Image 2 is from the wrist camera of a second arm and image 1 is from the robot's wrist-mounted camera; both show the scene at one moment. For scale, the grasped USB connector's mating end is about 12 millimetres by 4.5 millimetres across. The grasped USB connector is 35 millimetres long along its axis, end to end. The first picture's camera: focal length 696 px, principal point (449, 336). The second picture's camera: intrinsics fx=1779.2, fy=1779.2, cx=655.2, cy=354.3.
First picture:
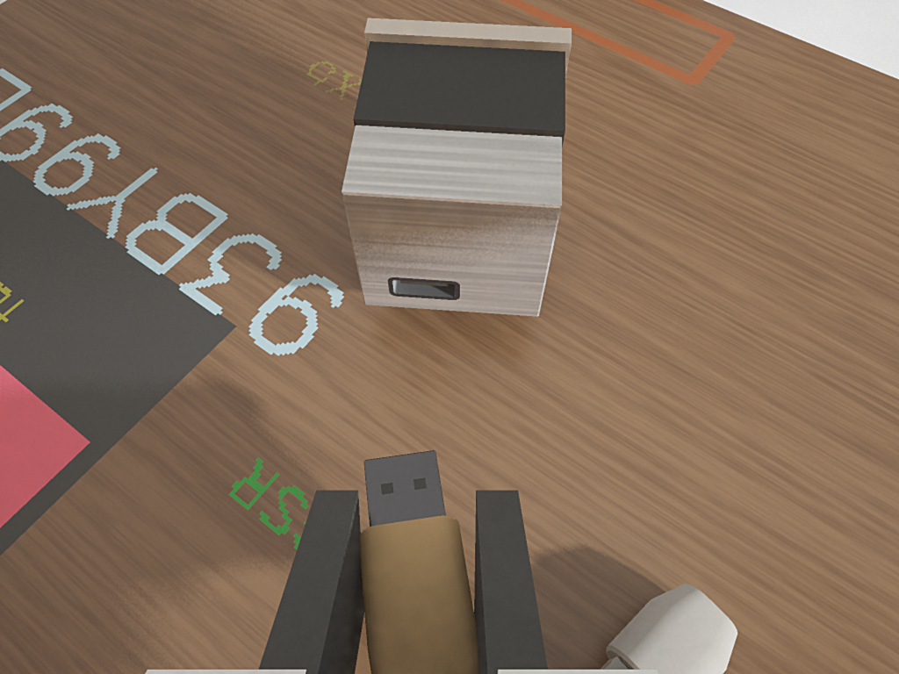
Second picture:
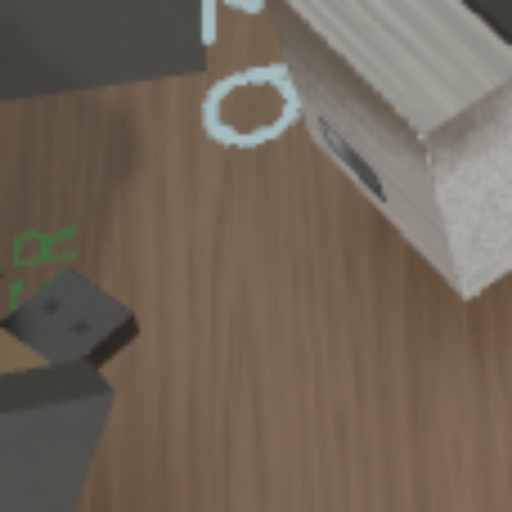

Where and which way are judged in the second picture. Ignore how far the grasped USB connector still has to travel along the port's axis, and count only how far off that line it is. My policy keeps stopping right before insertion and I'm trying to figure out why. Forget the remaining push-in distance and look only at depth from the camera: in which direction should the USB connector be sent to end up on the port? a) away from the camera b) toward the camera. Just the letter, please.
a

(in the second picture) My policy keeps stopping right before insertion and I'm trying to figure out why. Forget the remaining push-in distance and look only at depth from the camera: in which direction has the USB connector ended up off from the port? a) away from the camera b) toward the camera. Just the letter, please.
b

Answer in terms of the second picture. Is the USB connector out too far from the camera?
No

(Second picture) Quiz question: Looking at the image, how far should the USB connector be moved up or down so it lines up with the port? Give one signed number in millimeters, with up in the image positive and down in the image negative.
-2.4 mm

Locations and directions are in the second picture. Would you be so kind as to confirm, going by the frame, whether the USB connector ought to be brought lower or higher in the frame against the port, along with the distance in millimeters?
Lower, 2.4 mm

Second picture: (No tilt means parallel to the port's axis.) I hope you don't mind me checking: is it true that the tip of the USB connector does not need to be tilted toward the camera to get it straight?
No

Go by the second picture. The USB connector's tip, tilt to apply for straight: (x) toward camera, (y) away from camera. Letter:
x

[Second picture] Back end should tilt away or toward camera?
away

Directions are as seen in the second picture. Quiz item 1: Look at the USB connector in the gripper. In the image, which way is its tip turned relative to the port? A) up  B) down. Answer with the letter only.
A
